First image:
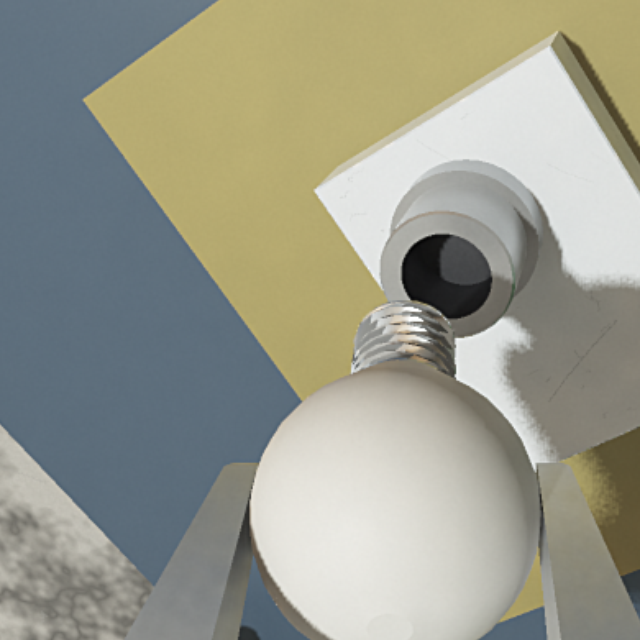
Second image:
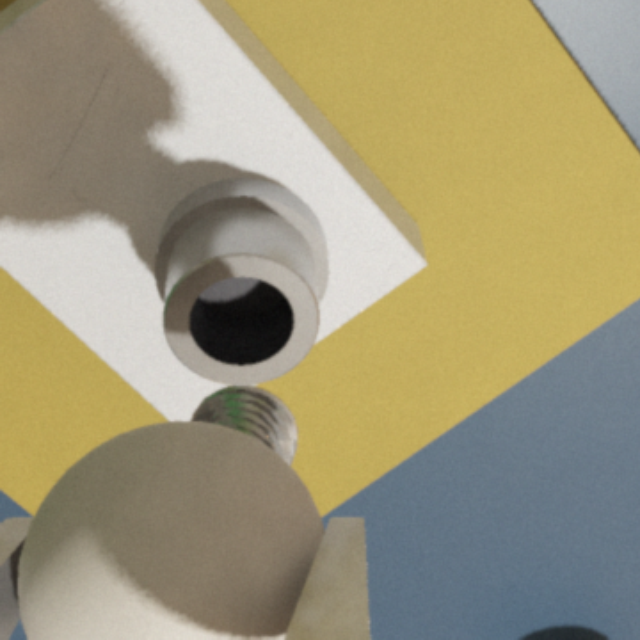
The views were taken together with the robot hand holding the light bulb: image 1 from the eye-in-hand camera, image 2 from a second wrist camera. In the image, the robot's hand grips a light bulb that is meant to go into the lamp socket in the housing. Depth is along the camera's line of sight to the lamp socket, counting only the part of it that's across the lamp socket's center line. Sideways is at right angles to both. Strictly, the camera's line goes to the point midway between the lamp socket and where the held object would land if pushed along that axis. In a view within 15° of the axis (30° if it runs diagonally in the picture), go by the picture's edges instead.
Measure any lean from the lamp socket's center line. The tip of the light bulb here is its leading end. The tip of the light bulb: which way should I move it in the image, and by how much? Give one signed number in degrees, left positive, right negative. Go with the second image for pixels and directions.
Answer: 12°
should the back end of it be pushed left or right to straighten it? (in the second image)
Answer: right
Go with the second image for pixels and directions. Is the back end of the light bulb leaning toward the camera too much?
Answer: Yes
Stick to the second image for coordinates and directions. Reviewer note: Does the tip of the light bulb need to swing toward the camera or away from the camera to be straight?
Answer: The tip needs to swing 7° toward the camera.
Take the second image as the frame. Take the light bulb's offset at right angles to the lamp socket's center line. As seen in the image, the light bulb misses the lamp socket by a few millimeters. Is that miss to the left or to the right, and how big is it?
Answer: To the right, 0.7 mm
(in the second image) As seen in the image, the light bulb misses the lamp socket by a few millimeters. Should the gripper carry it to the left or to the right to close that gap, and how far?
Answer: To the left, 0.7 mm
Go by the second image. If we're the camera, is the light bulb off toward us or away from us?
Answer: away from us
